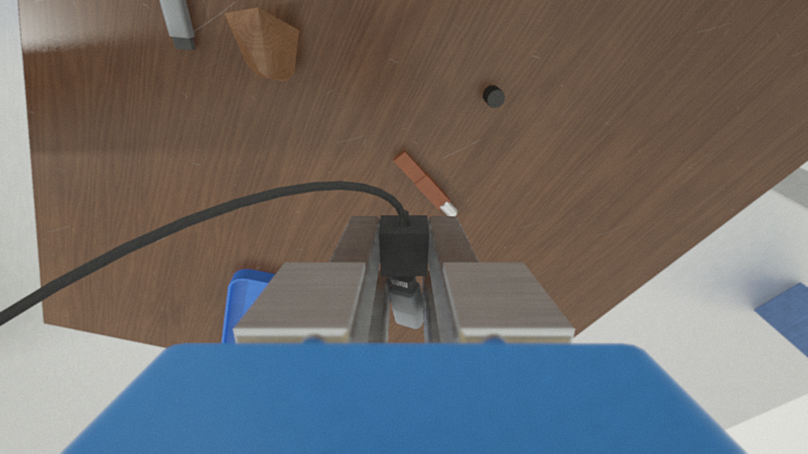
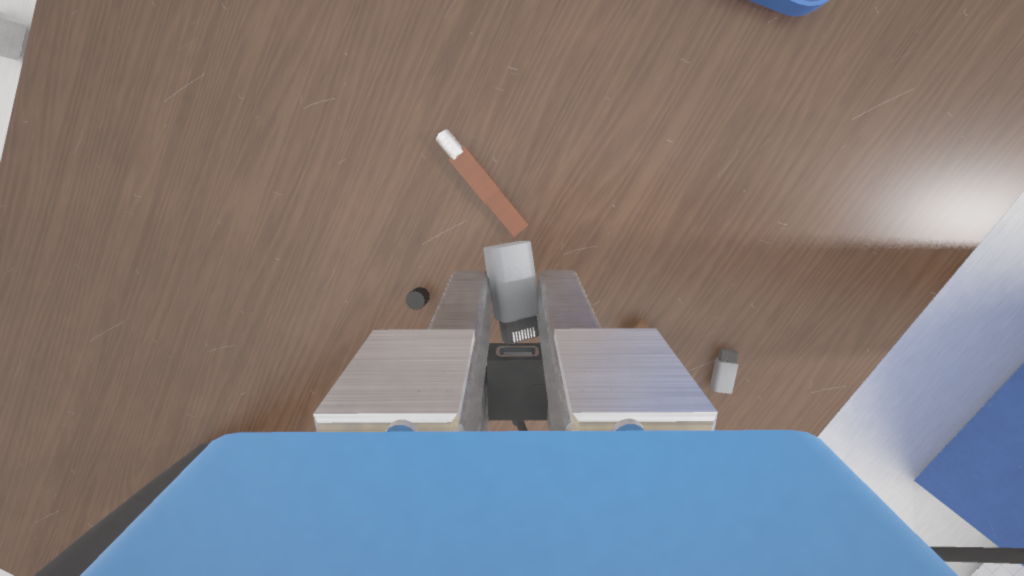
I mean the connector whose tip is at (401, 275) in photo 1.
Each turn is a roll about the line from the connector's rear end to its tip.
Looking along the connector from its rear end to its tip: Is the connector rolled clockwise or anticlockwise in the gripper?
Anticlockwise

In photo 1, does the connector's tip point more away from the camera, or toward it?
Toward

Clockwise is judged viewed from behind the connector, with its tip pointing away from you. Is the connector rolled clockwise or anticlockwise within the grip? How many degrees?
25° anticlockwise

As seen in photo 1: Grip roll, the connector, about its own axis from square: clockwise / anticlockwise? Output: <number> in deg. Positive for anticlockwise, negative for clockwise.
-25

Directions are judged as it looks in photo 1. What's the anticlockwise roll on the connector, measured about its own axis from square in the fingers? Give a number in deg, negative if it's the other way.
-25
